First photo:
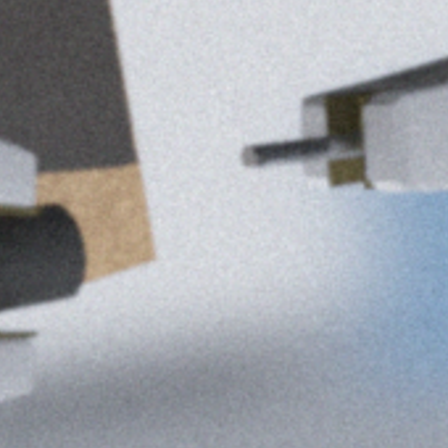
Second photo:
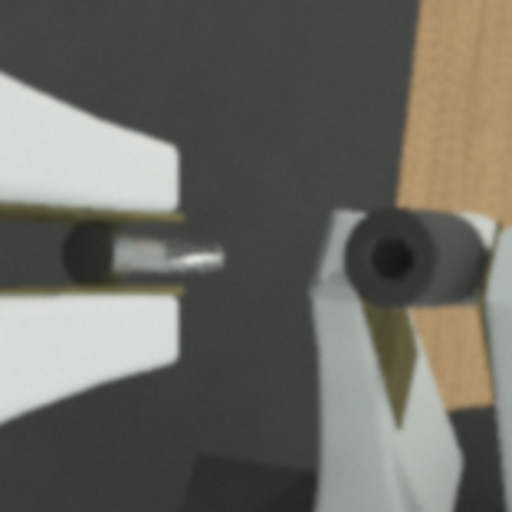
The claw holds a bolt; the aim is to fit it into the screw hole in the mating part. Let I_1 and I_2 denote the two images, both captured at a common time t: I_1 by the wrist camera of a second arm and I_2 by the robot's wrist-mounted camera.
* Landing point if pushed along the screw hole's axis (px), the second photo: (328, 260)
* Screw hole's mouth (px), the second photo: (389, 257)
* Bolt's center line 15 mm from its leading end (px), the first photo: (347, 145)

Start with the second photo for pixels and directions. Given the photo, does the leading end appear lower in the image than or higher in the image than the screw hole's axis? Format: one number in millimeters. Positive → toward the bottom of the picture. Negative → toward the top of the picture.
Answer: 0.5
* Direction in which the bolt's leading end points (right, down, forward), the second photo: [0.55, 0.00, 0.84]
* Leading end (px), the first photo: (247, 157)

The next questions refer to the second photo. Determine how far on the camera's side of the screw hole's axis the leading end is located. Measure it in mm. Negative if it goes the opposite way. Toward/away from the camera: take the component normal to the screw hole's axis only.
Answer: -6.9
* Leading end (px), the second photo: (210, 257)
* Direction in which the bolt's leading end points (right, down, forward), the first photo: [-0.90, 0.14, -0.41]

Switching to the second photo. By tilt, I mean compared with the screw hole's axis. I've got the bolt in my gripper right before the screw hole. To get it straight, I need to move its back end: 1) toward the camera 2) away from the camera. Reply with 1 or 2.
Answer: 2

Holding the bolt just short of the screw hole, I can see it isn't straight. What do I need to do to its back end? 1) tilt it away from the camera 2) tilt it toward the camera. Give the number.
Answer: 1
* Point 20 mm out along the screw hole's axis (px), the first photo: (212, 223)
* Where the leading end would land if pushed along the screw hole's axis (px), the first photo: (58, 187)
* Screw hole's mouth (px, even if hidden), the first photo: (63, 250)
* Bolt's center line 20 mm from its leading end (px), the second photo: (96, 254)

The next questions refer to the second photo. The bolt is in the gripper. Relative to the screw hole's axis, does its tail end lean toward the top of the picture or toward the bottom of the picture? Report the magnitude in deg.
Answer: 0.0°
